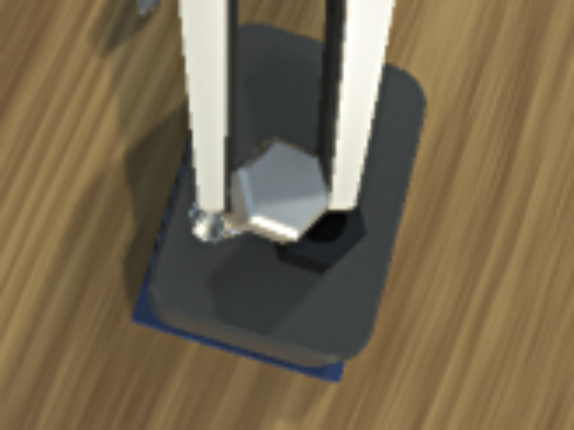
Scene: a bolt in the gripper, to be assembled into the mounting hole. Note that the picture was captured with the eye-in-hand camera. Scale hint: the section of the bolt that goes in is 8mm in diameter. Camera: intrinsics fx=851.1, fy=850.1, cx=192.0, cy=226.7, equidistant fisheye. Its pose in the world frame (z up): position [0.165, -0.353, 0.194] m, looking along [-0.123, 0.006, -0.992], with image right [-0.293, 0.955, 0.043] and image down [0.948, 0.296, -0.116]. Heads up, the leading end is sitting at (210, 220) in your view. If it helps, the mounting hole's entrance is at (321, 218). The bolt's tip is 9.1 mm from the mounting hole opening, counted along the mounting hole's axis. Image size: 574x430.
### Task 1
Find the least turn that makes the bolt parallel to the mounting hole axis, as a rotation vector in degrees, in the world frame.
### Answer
[13, -1, 1]
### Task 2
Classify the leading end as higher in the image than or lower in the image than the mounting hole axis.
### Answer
Lower
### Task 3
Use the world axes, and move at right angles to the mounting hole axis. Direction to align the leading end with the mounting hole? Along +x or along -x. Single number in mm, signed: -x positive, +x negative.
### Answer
9
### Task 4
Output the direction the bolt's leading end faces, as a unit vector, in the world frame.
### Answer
[0.08, -0.23, -0.97]
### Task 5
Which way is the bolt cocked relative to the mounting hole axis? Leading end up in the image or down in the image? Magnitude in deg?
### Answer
Up, 4°
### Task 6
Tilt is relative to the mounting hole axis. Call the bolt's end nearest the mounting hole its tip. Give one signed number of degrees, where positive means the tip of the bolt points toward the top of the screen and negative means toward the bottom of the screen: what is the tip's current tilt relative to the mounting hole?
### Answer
4
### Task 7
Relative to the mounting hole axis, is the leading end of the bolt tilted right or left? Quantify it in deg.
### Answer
Left, 12°
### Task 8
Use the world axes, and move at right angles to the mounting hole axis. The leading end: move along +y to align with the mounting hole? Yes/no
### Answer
Yes
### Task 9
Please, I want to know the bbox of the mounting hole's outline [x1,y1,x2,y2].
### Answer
[297, 194, 346, 243]
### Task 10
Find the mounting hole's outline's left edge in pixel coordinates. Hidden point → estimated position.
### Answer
(297, 218)
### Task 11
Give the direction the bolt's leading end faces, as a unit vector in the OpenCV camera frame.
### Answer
[-0.29, 0.12, 0.95]
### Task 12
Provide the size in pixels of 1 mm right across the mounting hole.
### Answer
5.2
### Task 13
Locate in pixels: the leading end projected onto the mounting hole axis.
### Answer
(332, 207)
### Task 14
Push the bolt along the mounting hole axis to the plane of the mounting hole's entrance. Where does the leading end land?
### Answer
(205, 231)
